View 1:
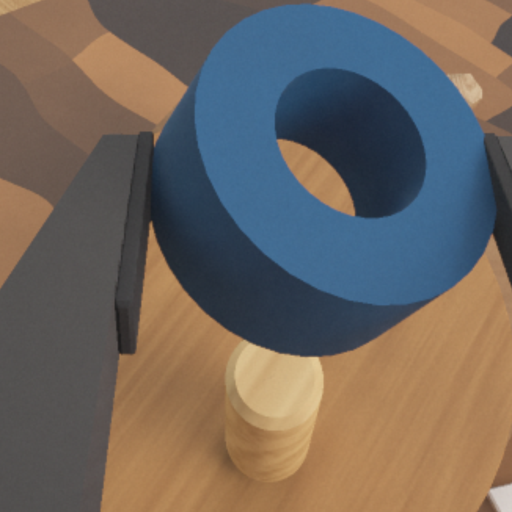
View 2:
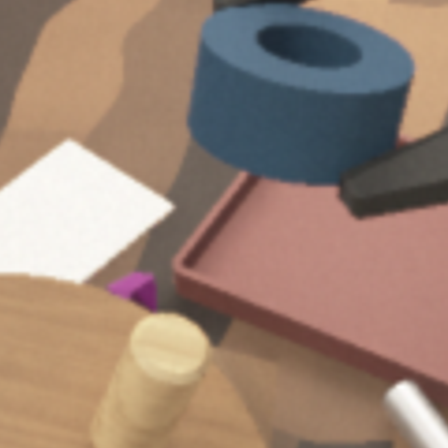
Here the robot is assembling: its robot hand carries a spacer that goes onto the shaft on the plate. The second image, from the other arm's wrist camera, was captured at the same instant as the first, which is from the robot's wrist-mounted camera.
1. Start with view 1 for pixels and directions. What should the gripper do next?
Swing the spacer's tail end 20.5 degrees left, pivoting on its leading end. Shift the spacer 1.0 mm right and 1.4 mm away from the camera. Then push it straight on.
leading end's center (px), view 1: (288, 205)
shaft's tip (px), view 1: (274, 375)
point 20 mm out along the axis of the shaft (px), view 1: (279, 340)
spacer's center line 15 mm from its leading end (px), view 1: (334, 157)
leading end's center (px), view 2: (290, 135)
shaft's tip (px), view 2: (173, 344)
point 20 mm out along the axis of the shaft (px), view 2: (198, 296)
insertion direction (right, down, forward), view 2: [-0.35, 0.45, 0.82]
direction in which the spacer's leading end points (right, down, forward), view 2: [-0.18, 0.72, 0.67]
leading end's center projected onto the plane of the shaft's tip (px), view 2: (180, 346)
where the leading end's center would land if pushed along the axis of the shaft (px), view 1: (269, 381)
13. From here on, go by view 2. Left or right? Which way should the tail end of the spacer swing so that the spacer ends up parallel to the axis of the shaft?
right
